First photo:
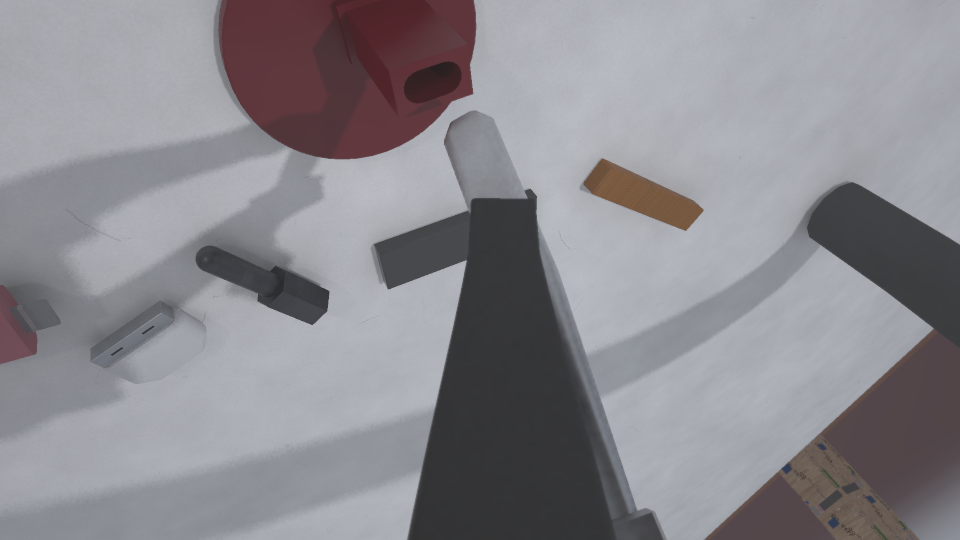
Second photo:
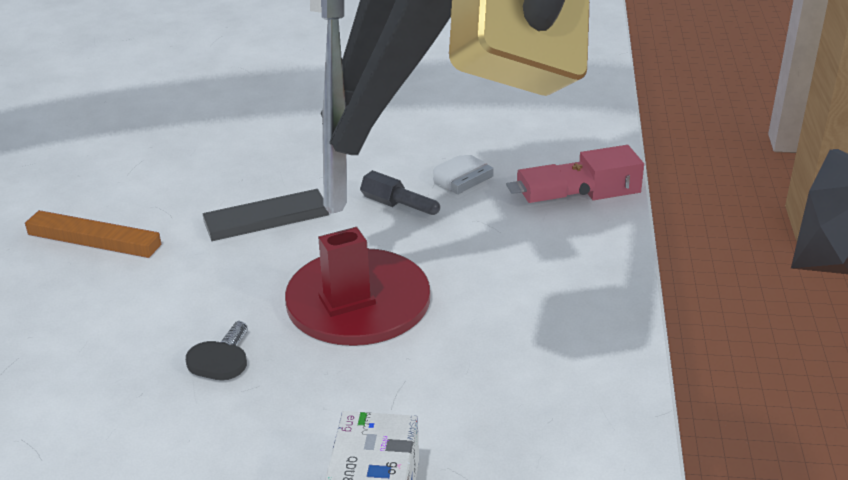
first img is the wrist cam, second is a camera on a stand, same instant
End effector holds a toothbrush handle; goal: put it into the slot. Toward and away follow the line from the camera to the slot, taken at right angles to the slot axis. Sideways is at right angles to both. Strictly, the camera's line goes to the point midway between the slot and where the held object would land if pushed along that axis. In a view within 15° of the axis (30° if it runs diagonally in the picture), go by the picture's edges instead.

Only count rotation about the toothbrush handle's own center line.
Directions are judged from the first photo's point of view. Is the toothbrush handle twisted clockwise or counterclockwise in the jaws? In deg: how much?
Counterclockwise, 30 deg
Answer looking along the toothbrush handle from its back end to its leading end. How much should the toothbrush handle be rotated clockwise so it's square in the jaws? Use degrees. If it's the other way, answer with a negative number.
30
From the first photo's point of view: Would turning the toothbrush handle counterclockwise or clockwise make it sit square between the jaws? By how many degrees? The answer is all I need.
Clockwise, 30 deg
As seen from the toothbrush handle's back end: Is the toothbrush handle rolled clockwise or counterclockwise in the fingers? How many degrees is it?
Counterclockwise, 30 deg
